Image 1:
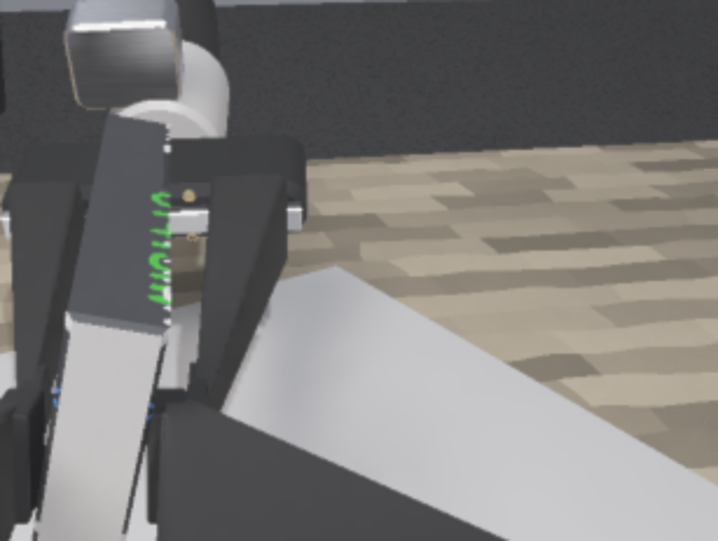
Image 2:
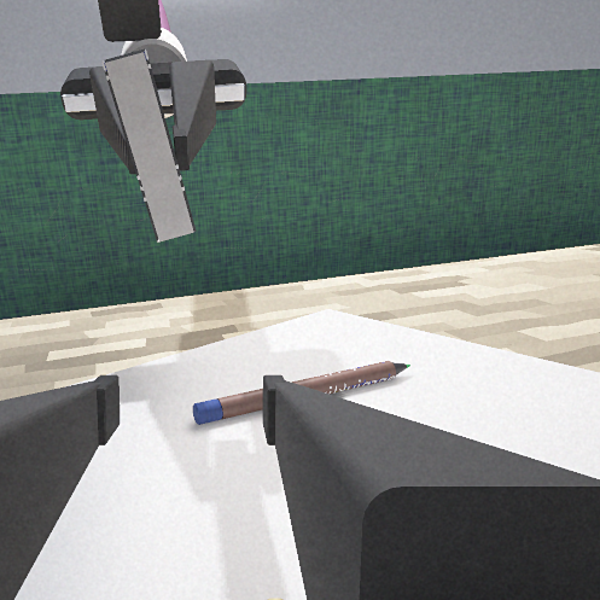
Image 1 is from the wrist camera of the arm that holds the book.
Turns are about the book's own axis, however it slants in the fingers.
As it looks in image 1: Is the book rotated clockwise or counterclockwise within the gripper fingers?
clockwise
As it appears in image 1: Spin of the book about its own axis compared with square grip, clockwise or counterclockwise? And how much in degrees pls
10.6° clockwise
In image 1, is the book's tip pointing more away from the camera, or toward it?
away
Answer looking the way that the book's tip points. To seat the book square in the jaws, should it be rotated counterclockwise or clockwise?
counterclockwise
